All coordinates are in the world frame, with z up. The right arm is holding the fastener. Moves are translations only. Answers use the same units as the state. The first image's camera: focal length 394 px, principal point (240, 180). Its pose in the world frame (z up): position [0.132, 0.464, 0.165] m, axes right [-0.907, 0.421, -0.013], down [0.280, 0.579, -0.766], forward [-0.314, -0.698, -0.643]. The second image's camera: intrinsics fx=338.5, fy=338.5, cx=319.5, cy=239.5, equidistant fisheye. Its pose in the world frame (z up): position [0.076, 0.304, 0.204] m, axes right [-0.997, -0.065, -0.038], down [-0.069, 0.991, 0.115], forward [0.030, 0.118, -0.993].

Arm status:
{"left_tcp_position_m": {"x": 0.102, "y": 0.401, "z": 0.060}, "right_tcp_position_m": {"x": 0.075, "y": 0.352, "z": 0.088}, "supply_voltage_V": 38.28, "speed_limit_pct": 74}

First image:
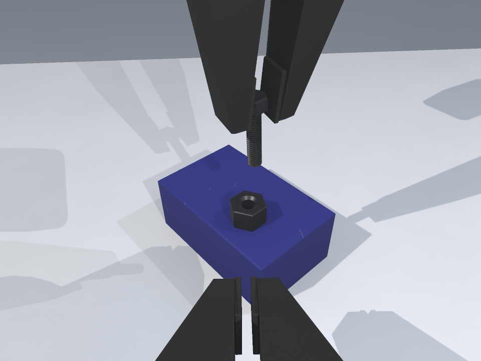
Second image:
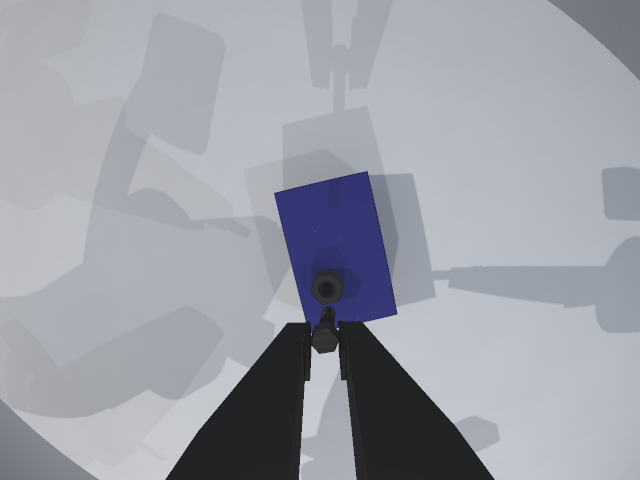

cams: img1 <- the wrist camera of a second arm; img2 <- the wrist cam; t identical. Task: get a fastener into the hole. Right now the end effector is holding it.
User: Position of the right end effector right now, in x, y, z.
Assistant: {"x": 0.075, "y": 0.352, "z": 0.088}
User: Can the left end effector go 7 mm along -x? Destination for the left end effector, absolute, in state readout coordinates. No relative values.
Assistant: {"x": 0.095, "y": 0.401, "z": 0.060}
